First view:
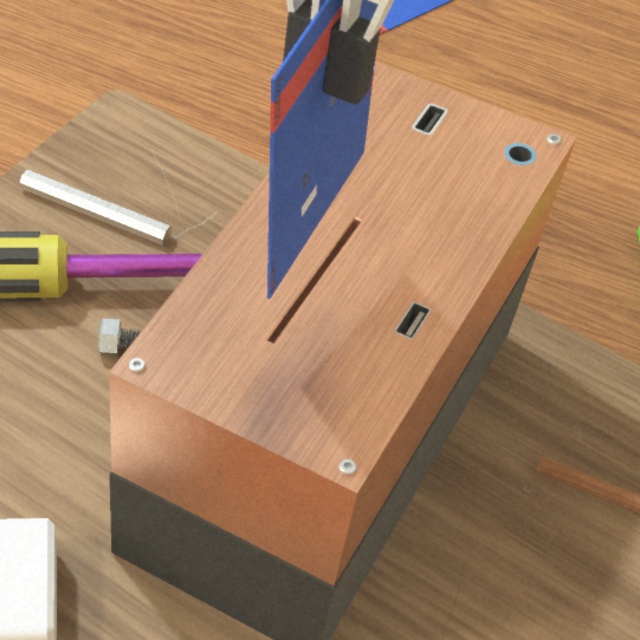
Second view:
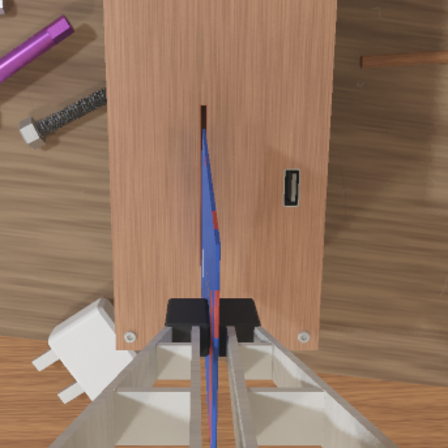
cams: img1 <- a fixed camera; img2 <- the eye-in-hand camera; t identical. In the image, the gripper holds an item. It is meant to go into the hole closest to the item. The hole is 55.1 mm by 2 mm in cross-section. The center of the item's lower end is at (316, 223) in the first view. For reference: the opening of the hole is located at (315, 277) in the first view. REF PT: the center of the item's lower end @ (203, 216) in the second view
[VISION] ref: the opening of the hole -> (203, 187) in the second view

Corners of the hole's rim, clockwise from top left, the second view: (200, 106), (206, 106), (205, 264), (200, 264)
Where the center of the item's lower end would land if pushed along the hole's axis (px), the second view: (202, 202)

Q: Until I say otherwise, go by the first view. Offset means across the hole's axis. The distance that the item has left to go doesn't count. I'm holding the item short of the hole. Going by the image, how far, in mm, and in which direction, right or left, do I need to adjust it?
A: 2.1 mm, right

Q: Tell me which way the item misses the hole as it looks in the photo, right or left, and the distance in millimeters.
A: Left, 2.1 millimeters

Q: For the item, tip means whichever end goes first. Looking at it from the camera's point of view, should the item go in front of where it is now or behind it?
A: behind

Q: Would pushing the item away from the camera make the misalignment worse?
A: No
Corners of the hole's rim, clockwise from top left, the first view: (354, 218), (360, 221), (274, 341), (267, 338)
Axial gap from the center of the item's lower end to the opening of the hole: 2.63 cm
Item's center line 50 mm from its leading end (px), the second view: (209, 289)
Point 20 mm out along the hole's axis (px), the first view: (323, 229)
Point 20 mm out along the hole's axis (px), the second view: (203, 196)

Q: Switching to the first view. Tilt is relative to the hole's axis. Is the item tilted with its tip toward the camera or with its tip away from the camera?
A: It's tilted 10° with its tip away from the camera.
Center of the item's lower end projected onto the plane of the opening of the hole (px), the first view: (306, 288)

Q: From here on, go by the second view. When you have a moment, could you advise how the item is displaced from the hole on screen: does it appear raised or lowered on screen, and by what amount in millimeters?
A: Lowered, 5.2 mm

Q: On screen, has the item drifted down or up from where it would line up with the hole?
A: Down

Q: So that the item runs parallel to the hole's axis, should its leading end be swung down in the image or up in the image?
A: Down
